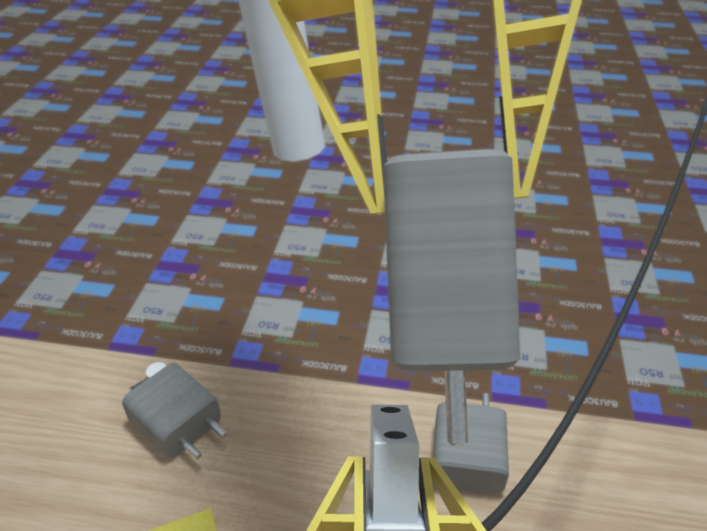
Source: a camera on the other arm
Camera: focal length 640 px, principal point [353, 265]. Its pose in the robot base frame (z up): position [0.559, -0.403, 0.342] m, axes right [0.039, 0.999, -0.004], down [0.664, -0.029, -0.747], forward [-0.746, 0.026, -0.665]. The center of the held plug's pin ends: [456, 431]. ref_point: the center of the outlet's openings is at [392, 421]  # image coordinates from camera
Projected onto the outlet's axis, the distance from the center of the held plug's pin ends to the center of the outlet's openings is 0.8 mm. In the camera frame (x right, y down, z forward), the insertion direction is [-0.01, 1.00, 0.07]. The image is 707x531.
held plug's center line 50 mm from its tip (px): [447, 211]
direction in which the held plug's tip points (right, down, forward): [0.04, 1.00, 0.01]
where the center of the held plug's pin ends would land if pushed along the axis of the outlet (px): [456, 434]
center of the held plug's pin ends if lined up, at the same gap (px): [392, 418]
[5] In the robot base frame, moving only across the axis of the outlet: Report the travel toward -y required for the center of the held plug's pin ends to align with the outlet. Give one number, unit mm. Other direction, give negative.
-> 13.7
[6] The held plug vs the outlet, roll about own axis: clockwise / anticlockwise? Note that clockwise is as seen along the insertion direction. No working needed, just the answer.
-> clockwise
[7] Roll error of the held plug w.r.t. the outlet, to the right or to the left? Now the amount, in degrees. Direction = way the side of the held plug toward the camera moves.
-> left, 8 degrees
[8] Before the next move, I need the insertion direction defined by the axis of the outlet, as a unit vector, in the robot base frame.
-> [0.61, -0.04, -0.79]
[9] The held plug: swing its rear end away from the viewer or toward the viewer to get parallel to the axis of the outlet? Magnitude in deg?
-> toward, 3 degrees
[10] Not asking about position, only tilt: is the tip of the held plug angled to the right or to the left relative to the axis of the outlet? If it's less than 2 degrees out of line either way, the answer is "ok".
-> right
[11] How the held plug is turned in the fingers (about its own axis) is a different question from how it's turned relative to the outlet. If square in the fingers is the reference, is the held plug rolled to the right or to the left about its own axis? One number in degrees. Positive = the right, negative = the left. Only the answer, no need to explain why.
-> 5
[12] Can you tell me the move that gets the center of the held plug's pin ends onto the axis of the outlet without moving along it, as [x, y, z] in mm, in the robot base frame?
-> [-7.5, -13.7, -5.1]
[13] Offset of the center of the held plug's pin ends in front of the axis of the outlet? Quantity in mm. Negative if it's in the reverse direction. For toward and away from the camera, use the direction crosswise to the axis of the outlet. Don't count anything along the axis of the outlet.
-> 7.0
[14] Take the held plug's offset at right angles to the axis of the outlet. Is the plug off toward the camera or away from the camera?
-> toward the camera
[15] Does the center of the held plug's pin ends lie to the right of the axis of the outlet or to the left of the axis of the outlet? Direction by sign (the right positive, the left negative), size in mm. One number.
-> 14.9
